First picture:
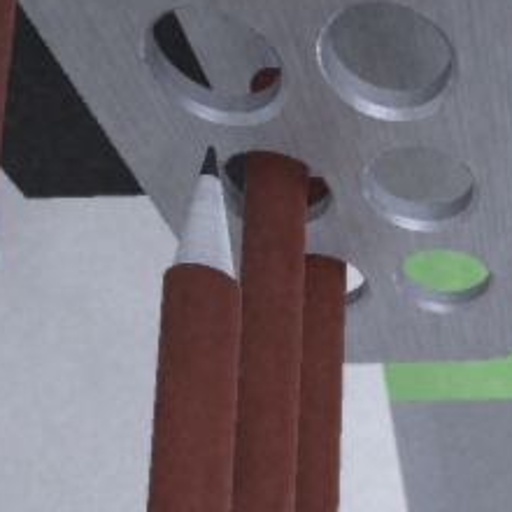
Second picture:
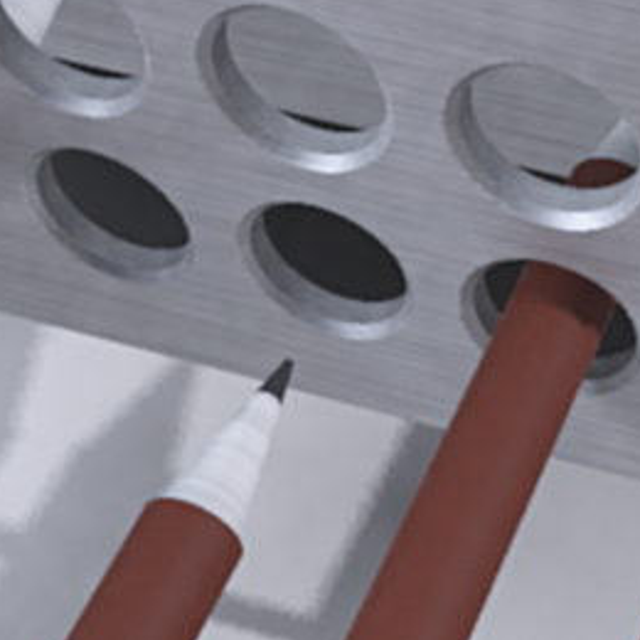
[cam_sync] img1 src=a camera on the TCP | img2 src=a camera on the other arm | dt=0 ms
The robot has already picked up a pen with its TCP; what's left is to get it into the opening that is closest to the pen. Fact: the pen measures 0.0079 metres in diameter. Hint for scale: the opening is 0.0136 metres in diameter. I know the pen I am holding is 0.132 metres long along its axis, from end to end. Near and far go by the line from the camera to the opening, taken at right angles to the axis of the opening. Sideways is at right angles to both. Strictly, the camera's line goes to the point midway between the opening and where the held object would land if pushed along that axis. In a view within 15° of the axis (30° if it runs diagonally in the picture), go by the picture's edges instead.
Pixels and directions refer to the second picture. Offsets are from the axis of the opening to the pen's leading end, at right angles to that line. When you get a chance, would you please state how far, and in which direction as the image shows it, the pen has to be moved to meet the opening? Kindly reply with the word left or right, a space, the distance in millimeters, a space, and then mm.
left 1 mm
